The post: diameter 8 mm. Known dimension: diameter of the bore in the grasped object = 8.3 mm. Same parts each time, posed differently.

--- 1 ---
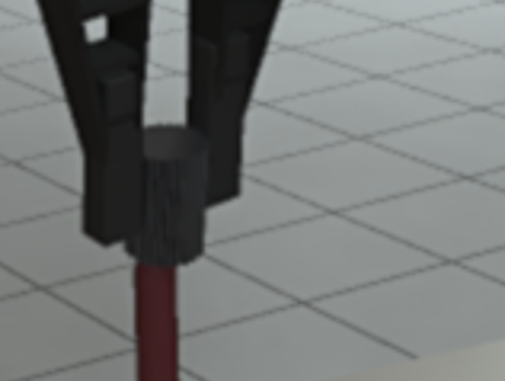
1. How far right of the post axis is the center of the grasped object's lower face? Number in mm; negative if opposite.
1.7
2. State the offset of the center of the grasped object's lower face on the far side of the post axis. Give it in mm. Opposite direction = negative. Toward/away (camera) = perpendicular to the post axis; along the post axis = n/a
-1.0
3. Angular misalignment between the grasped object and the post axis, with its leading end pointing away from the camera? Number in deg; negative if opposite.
9

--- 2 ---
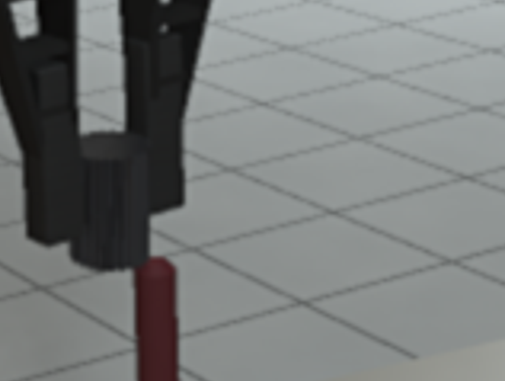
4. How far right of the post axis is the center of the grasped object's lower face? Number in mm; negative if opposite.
-8.0
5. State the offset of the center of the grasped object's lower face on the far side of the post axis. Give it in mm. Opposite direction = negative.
-2.6
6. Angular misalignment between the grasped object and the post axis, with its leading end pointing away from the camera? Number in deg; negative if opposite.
4

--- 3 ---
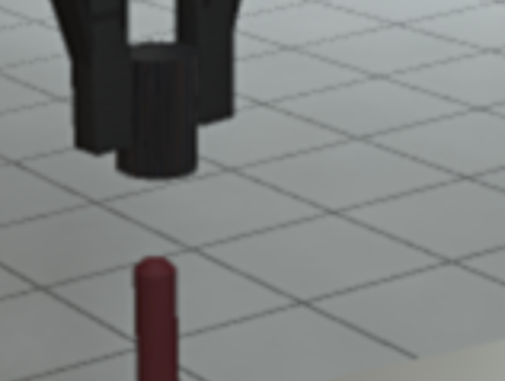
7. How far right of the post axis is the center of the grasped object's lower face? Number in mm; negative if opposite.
0.7
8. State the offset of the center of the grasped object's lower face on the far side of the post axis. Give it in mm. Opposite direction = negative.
-2.0
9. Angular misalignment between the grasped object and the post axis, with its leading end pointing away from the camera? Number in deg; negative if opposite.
-1

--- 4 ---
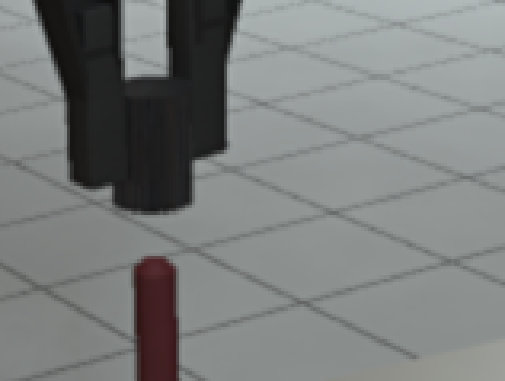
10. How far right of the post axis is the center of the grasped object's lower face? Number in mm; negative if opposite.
0.0
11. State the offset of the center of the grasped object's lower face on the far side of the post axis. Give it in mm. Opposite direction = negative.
0.0
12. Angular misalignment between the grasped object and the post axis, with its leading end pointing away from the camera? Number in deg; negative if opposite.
0
